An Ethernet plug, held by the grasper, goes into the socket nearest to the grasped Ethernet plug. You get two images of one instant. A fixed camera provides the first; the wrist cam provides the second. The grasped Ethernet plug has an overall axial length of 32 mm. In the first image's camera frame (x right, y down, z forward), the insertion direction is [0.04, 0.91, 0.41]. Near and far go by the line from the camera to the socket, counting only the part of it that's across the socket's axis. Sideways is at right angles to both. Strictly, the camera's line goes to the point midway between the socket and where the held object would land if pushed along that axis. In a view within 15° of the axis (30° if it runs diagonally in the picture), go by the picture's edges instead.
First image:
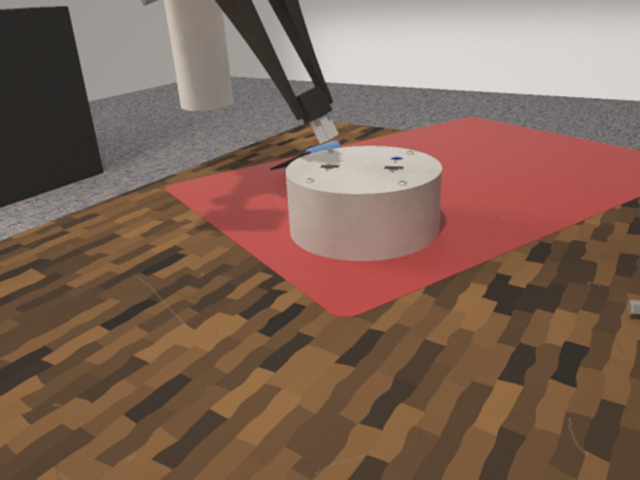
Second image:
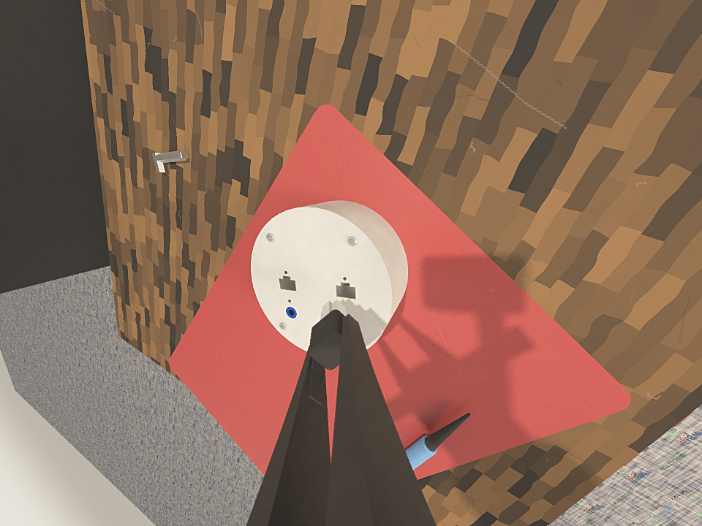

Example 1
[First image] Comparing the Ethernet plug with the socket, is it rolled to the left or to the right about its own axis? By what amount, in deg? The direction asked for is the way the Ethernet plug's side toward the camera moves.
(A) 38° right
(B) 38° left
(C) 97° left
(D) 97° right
A
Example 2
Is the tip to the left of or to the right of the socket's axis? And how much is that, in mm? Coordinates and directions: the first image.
right, 0.5 mm
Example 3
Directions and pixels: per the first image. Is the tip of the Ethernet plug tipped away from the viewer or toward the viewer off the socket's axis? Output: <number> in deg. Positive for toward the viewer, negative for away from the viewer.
12
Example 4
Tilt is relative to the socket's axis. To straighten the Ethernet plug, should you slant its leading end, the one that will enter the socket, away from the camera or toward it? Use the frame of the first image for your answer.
away
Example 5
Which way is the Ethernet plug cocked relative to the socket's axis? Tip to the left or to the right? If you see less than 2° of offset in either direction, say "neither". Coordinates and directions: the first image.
right
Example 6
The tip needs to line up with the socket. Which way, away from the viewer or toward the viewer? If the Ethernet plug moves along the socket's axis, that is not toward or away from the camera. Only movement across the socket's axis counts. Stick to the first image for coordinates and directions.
toward
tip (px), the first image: (329, 139)
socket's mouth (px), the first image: (329, 166)
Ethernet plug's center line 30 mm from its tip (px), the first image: (307, 95)
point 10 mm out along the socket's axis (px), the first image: (329, 151)
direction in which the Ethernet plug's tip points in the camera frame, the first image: [0.45, 0.87, 0.19]
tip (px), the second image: (333, 309)
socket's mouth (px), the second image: (345, 292)
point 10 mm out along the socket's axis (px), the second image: (338, 299)
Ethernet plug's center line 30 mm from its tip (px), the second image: (332, 348)
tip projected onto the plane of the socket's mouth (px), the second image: (346, 296)
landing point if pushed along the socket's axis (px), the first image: (330, 165)
